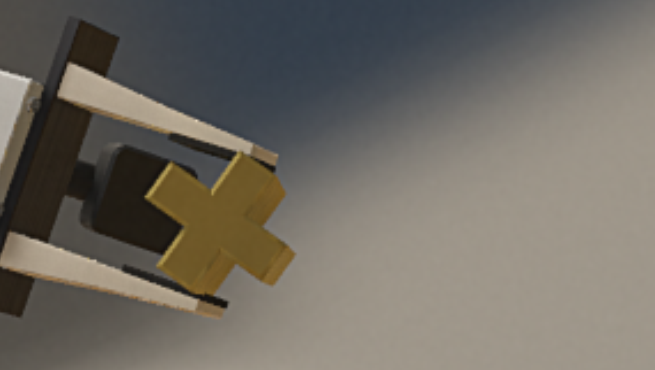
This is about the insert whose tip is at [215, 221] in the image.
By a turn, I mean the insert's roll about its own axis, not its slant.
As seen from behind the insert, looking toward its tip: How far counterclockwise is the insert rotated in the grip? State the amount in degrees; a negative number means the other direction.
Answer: +16

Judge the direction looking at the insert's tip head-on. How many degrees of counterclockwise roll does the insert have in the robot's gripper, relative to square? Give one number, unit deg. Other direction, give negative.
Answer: -16

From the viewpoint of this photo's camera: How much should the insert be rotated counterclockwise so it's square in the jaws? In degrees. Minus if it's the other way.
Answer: +16
